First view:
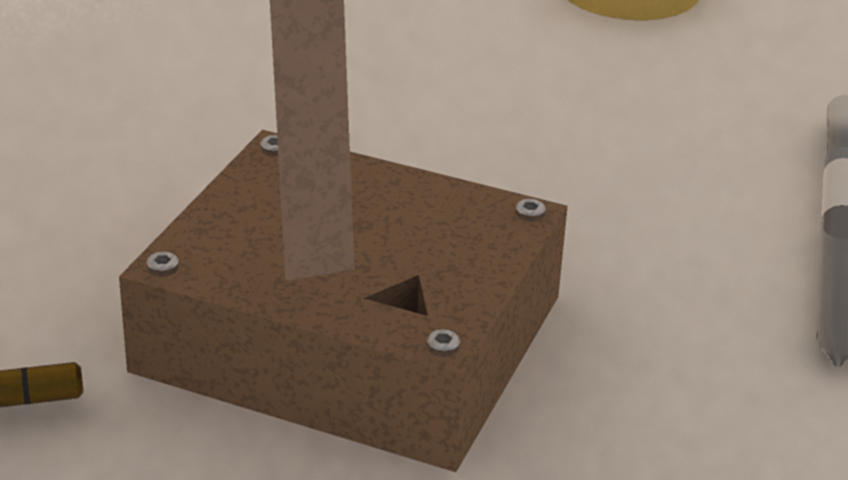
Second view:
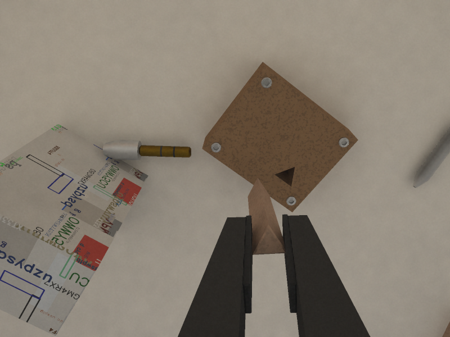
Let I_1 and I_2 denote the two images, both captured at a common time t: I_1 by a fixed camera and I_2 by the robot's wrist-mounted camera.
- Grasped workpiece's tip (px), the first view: (314, 269)
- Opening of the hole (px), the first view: (403, 296)
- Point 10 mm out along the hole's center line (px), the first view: (405, 248)
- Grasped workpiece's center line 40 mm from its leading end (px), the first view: (303, 31)
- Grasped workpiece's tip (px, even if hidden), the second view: (258, 189)
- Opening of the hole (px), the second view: (286, 176)
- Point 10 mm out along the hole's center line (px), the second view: (288, 183)
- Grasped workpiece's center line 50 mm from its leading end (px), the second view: (263, 214)
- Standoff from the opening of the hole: 10.6 mm
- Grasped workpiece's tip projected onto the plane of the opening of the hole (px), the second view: (257, 181)
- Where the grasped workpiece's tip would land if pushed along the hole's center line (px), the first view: (314, 320)

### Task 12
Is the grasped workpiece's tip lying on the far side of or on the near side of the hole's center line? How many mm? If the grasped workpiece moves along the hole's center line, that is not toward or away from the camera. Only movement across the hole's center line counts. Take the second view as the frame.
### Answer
Far side, 0.3 mm

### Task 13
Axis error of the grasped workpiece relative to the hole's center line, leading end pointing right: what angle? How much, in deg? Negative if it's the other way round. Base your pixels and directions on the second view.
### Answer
-2

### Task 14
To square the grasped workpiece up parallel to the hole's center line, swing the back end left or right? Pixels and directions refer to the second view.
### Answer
Left

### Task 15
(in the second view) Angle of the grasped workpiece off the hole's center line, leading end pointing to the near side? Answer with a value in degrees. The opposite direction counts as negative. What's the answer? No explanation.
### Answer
-12

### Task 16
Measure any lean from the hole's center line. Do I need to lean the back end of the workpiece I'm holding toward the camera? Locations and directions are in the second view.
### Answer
No.

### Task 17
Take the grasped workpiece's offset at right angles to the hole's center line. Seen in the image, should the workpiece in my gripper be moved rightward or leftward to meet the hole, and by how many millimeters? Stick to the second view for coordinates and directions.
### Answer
Rightward, 16.5 mm

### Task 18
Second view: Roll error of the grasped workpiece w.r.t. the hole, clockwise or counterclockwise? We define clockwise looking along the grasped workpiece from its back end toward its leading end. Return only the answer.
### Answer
Counterclockwise

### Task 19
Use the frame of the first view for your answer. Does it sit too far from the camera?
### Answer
No.

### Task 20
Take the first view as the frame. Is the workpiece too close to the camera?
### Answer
Yes.
